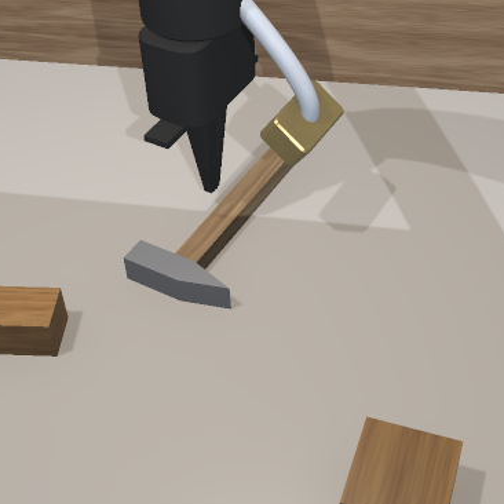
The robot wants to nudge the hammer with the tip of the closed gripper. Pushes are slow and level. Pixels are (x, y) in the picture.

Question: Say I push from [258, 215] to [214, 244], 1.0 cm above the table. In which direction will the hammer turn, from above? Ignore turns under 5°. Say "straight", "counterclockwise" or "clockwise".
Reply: counterclockwise
